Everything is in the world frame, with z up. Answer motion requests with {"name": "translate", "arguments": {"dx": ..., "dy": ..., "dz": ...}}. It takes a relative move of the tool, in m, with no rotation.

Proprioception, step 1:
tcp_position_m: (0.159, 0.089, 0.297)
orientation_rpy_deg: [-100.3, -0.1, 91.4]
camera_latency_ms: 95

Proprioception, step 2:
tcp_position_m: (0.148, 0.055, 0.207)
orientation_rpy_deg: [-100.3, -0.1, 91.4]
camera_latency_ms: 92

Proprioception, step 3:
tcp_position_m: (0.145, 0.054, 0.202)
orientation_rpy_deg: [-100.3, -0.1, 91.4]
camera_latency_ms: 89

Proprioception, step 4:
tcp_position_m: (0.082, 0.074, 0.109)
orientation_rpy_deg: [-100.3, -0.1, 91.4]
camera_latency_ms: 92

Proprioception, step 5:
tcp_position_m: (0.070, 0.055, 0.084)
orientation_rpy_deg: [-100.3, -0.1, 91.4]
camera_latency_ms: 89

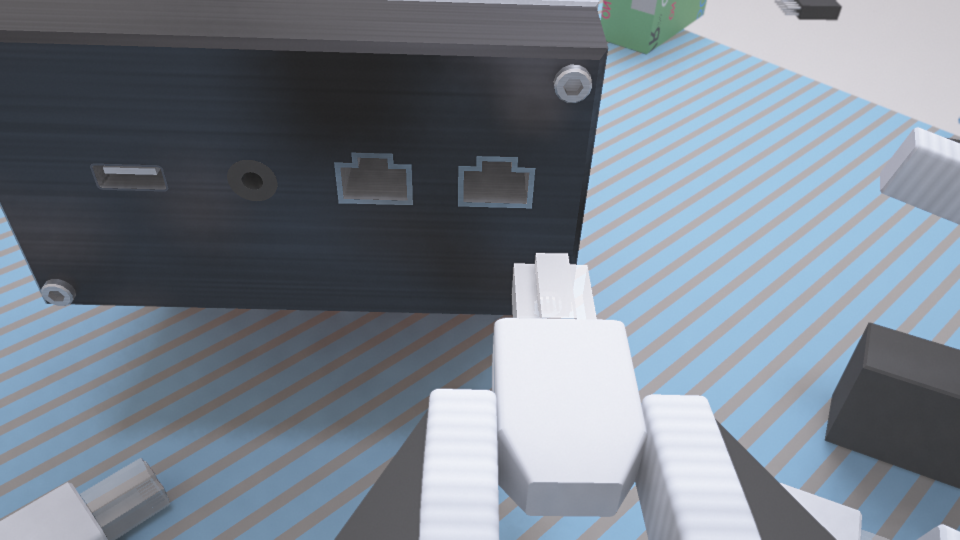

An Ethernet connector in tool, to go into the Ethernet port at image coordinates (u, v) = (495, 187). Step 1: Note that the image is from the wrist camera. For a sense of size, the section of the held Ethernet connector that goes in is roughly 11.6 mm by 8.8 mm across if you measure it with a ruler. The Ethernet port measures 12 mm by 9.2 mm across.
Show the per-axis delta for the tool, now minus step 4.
(-0.012, -0.019, -0.025)
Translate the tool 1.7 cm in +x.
{"name": "translate", "arguments": {"dx": 0.017, "dy": 0.000, "dz": 0.000}}
